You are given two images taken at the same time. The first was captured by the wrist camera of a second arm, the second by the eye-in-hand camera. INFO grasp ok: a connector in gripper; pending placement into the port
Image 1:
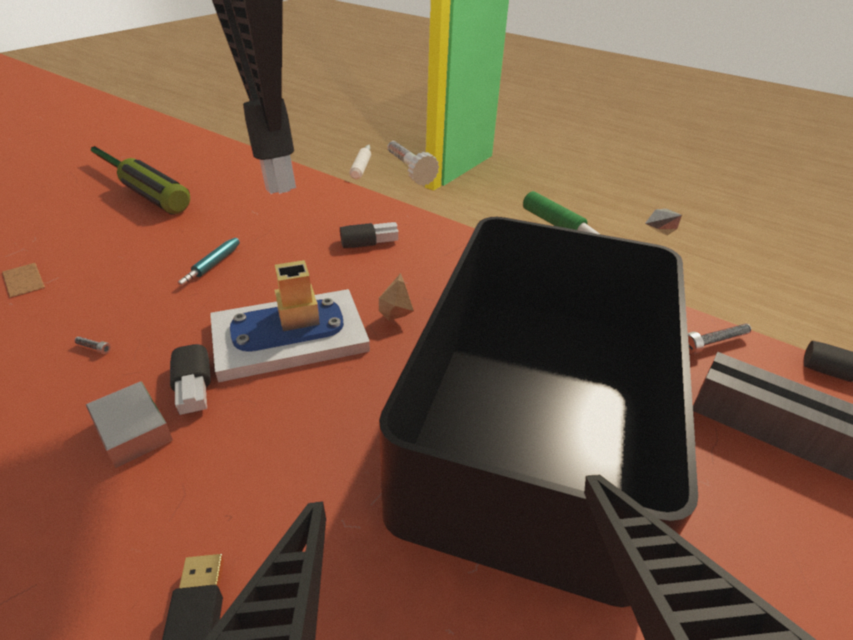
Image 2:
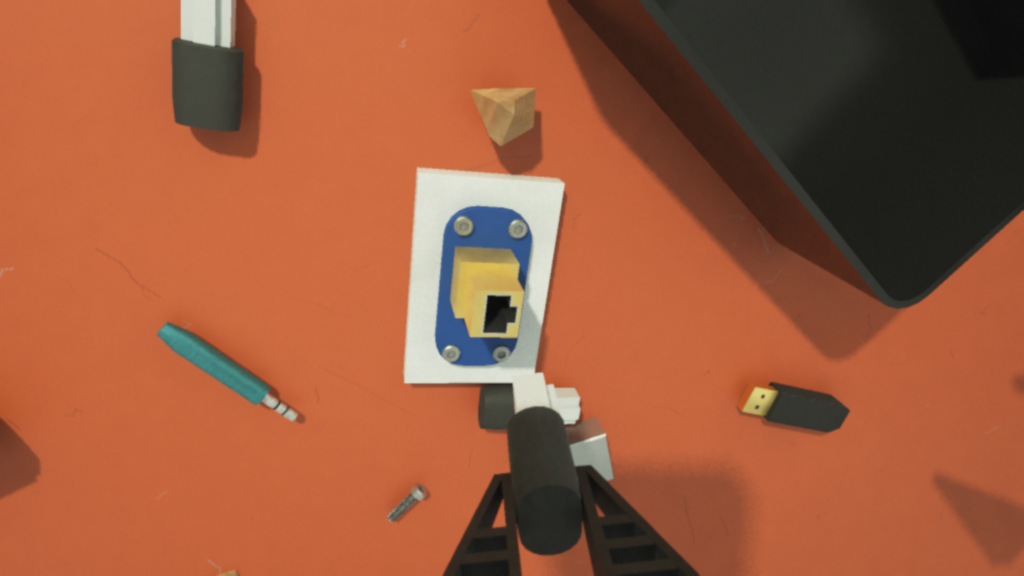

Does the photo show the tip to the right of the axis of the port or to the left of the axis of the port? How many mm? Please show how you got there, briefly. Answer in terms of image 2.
Tip at [528, 395], port at [496, 314]
Gap along the axis ≈ 41.8 mm
Pushed straight in, it lands at [494, 312]
Its miss has a component of 1.7 px to the left
Scale that way ≈ 3.56 px/mm
Offset = 1.7 / 3.56 = 0.5 mm
So: left, 0.5 mm

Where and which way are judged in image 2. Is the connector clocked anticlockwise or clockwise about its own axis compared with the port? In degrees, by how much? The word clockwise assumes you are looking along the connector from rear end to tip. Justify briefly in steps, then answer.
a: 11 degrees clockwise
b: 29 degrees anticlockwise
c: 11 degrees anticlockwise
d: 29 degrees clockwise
Across its tip, its midline runs from [509, 397] to [548, 393]
Matched to the port, that would run from [509, 394] to [548, 396]
So it's rolled about 11° anticlockwise
So: c

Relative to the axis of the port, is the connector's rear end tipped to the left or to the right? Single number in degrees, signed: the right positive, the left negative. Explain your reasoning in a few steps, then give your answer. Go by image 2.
Tip at [528, 395]
30 mm back along its center line: [545, 494]
If it were straight, that would be at [567, 488]
The difference has a component of 22.5 px to the left
At about 5.61 px/mm, that's 22.5 / 5.61 = 4.0 mm
Its rear end leans asin(4.0 / 30) = 8° that way, so its tip points to the right
So: -8

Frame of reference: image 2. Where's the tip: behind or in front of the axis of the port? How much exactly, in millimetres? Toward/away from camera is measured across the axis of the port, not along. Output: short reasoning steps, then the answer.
Image 2: tip at [528, 395], port at [496, 314]
Image 1: tip at [281, 189], port at [291, 270]
Let g be the gap along the axis, d the offset away from image 2's camera, and s the offset to the right in image 2
s ≈ -0.5 mm
In image 2 it looks 19.3 mm out along the axis: 0.48 g + 0.88 d = 19.3
In image 1 it looks 35.4 mm out along the axis: 0.84 g - 0.28 d - 0.47 s = 35.4
Solving: g = 41.6 mm, d = -0.8 mm
So: in front, 0.8 mm

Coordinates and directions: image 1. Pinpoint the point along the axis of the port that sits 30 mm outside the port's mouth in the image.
[283, 214]

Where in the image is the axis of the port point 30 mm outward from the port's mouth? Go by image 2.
[520, 369]

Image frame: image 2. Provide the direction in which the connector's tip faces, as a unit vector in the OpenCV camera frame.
[-0.08, -0.43, 0.90]

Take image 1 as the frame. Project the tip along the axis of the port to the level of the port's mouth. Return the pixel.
[292, 269]
